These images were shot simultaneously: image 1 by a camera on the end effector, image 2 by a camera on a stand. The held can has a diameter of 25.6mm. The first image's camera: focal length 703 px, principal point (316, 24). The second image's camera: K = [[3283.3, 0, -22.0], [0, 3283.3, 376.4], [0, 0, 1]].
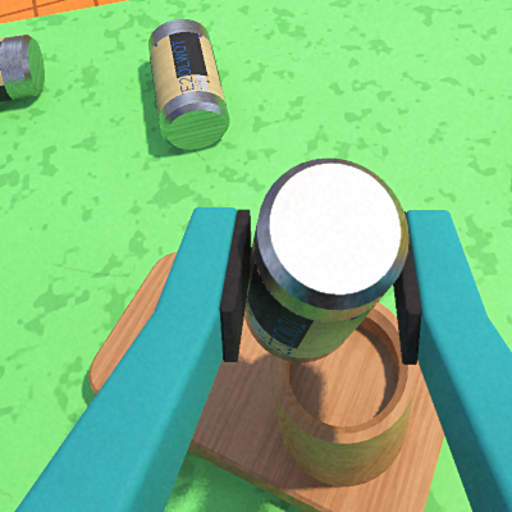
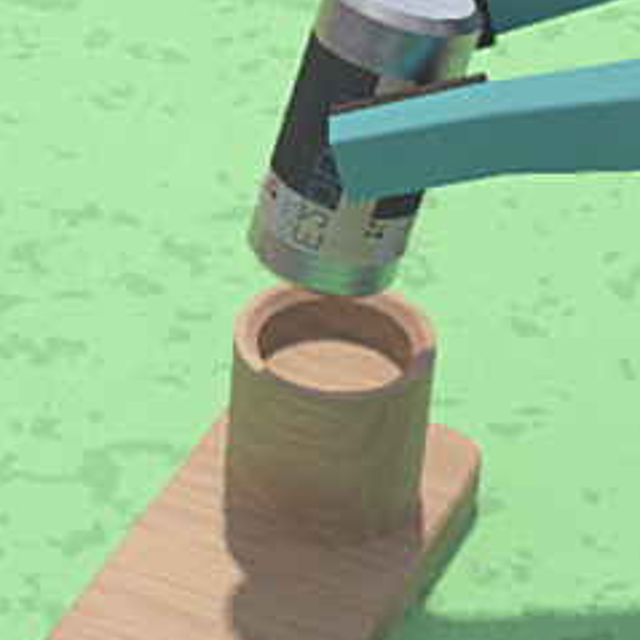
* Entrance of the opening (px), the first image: (343, 362)
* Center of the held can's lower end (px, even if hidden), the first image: (299, 301)
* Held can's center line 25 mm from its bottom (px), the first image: (314, 269)
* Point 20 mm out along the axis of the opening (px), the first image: (343, 324)
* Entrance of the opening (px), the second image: (335, 335)
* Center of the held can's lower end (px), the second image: (317, 266)
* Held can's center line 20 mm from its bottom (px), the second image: (352, 160)
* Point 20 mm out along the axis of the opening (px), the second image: (344, 241)
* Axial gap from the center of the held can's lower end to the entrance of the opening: 21.5 mm
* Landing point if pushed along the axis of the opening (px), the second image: (308, 368)
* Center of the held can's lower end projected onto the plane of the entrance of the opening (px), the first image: (303, 342)

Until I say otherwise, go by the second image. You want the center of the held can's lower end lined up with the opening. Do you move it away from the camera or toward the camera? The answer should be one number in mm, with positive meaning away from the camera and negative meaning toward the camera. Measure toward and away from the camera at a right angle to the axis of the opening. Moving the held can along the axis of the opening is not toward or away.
9.9

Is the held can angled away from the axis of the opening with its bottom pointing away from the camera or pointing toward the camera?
Toward

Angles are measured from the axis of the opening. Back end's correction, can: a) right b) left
b

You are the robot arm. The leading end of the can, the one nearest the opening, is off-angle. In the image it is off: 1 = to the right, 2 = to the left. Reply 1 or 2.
2
